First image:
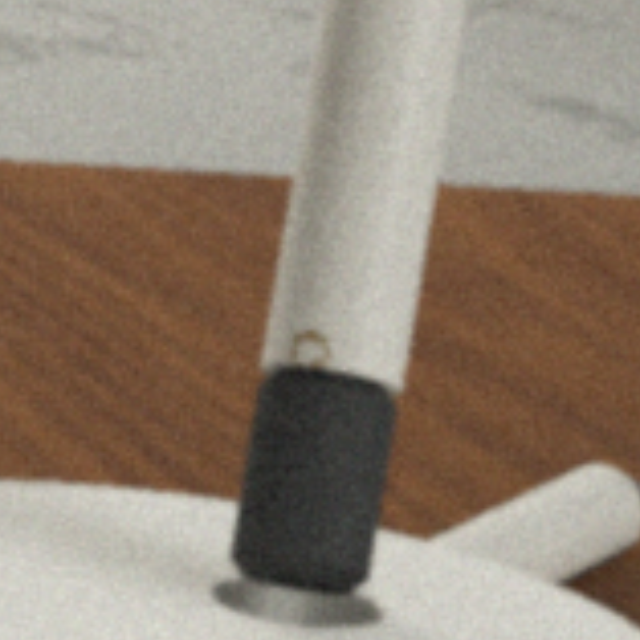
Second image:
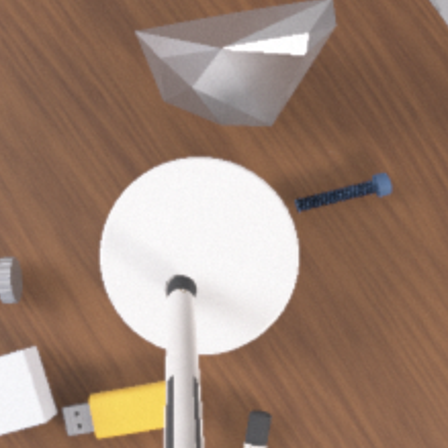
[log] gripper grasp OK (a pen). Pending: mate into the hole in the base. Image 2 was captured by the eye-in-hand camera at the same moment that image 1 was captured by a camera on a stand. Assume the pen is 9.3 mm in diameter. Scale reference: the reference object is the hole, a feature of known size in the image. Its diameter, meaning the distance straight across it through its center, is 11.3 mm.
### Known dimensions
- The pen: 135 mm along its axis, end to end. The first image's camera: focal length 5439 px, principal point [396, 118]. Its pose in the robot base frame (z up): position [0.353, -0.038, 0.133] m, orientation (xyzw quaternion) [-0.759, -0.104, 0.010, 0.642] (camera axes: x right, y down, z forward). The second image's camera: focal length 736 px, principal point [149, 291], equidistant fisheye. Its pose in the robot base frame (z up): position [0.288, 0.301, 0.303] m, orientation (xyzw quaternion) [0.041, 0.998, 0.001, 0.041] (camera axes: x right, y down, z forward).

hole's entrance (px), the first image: [299, 601]
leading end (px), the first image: [296, 583]
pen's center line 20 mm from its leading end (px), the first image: [347, 285]
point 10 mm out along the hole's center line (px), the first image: [317, 453]
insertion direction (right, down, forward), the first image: [-0.12, 0.98, 0.17]
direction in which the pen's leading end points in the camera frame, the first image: [-0.16, 0.96, -0.22]
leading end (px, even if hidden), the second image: [180, 286]
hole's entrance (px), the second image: [180, 290]
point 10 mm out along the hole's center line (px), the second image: [179, 290]
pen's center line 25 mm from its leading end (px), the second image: [181, 315]
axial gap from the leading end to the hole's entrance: 1.6 mm
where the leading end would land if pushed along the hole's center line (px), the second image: [180, 286]
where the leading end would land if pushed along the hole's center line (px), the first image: [293, 606]

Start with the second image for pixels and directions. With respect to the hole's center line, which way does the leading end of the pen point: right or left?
left

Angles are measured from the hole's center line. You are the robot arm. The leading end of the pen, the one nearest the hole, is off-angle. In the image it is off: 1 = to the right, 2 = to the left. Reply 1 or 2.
2

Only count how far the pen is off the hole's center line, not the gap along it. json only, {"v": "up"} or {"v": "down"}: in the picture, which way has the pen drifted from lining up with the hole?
{"v": "up"}

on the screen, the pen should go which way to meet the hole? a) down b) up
a

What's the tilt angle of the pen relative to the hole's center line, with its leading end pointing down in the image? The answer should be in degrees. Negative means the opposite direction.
-23

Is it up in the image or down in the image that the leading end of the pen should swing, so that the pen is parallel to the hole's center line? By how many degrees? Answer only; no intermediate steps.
23° down
